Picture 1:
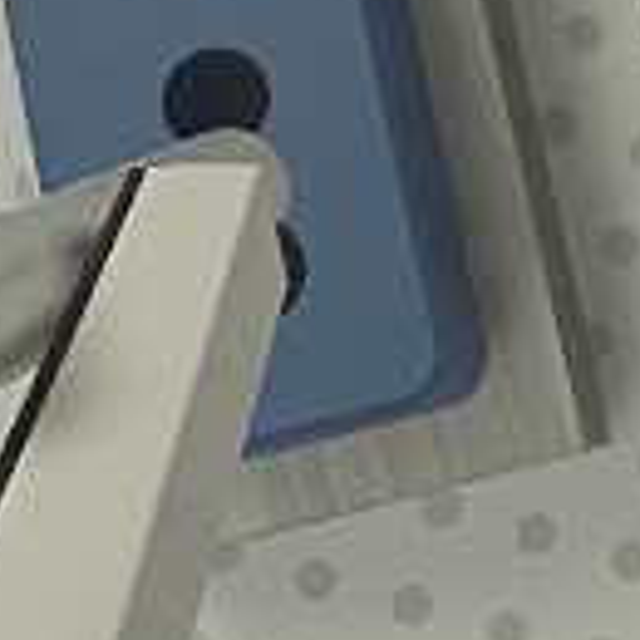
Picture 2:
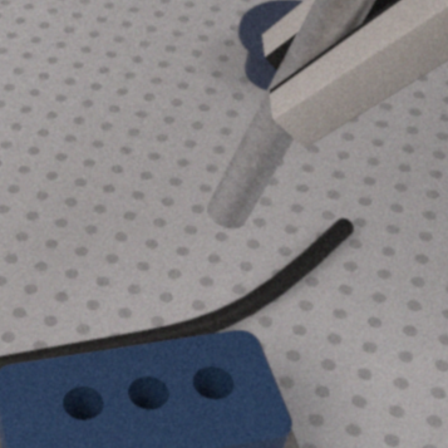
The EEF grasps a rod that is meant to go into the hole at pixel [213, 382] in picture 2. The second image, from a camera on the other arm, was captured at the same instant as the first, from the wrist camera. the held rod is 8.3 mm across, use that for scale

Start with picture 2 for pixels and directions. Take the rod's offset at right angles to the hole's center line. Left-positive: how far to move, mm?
-5.5 mm
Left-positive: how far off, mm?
5.5 mm
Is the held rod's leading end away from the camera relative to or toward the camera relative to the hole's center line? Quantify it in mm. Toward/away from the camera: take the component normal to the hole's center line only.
away, 9.5 mm
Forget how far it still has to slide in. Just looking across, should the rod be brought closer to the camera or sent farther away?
closer
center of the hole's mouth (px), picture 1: (252, 271)
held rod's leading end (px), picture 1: (229, 188)
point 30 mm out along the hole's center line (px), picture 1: (134, 249)
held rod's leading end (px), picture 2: (226, 213)
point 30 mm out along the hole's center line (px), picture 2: (235, 295)
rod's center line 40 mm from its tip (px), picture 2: (322, 39)
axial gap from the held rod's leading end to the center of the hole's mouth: 42.4 mm
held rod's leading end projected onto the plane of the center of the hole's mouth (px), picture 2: (197, 346)
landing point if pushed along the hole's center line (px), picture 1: (376, 231)
